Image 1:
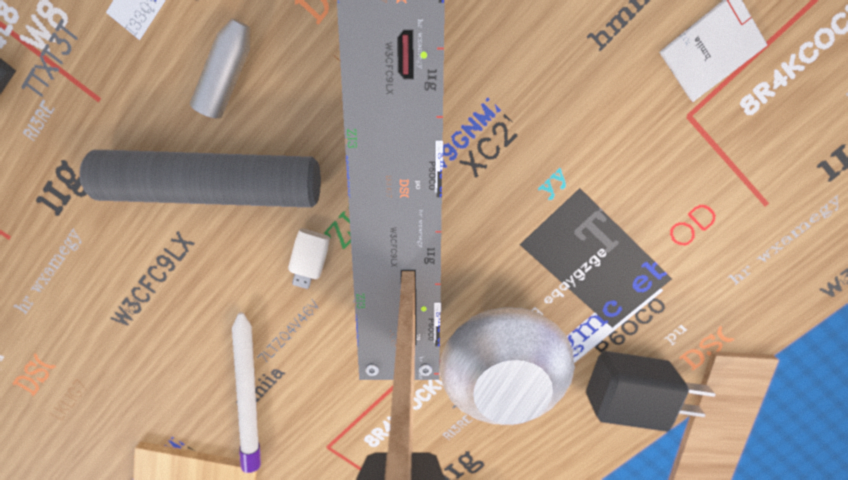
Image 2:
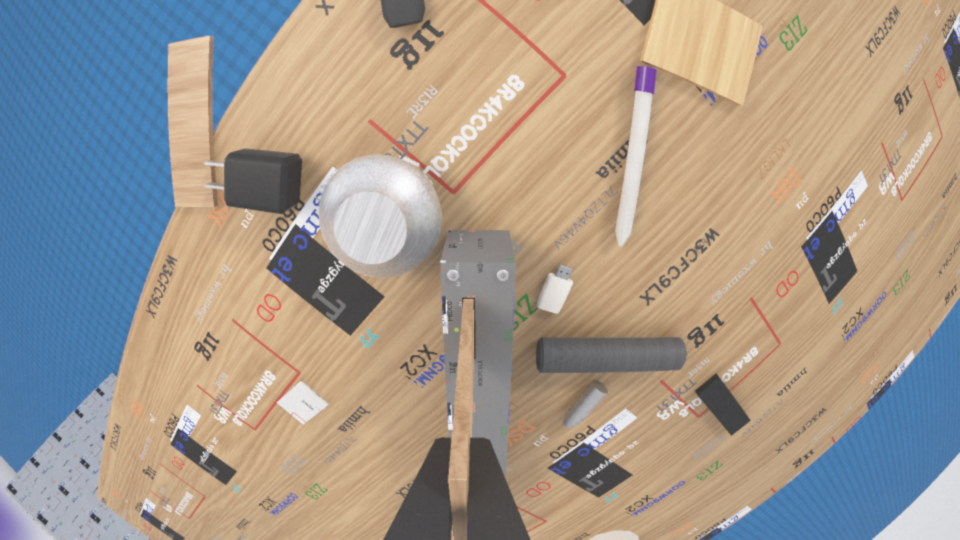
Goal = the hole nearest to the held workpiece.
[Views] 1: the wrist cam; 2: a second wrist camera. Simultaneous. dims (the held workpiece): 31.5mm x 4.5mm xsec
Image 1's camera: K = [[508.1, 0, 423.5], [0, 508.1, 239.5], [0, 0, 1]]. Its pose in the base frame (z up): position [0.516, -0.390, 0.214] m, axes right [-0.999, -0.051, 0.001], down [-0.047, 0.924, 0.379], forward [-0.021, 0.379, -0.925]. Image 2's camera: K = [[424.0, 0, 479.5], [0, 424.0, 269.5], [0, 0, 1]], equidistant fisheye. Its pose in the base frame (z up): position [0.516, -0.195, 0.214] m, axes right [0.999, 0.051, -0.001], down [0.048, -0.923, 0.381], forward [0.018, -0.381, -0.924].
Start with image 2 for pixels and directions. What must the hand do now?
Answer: It's lined up and straight, so slide it straight in.
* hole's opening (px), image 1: (408, 308)
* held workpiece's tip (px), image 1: (408, 308)
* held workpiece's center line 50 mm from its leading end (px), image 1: (404, 397)
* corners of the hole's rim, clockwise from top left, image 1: (400, 269), (416, 269), (416, 345), (401, 345)
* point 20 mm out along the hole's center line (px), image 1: (407, 338)
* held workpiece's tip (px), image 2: (469, 329)
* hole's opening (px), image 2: (469, 329)
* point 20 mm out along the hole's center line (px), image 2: (467, 353)
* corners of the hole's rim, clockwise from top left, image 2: (462, 297), (475, 297), (475, 359), (463, 358)
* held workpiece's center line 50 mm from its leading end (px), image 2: (465, 400)
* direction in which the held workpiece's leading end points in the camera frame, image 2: [0.00, -0.38, 0.92]
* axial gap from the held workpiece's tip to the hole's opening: 0.2 mm
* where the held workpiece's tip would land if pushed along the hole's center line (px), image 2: (469, 329)
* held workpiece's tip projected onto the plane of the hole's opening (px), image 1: (408, 308)

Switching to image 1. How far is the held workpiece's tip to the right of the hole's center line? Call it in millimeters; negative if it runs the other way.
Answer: 0.0
